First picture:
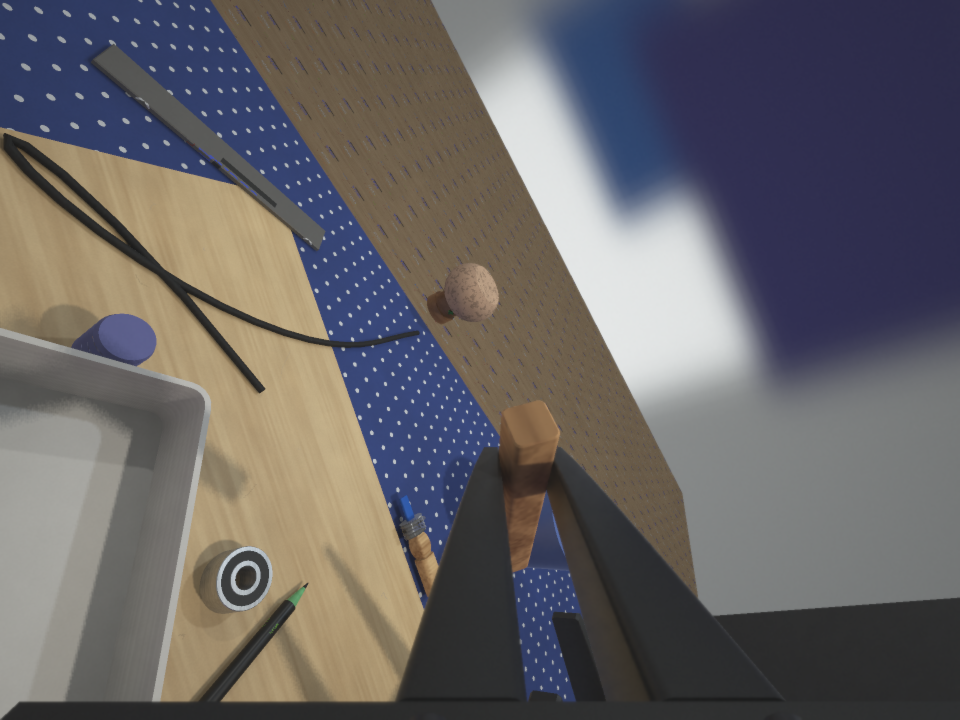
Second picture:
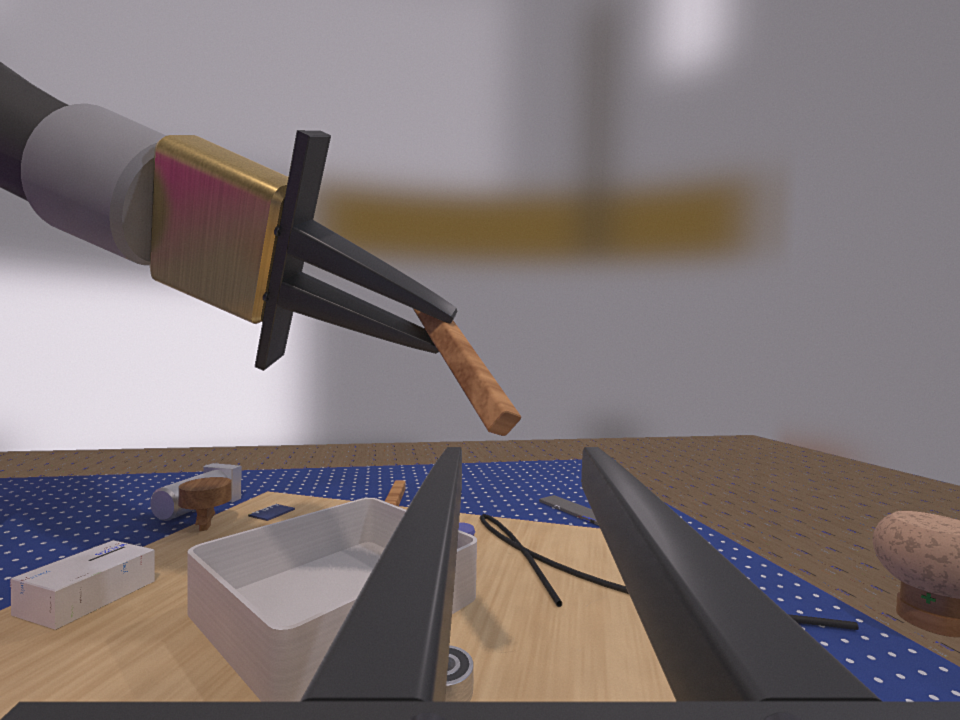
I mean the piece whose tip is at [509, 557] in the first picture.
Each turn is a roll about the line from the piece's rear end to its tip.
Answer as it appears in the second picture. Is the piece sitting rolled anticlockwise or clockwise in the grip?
clockwise
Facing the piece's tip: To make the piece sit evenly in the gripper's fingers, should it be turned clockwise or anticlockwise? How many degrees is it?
18 degrees anticlockwise
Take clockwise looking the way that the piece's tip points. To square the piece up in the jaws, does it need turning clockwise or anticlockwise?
clockwise
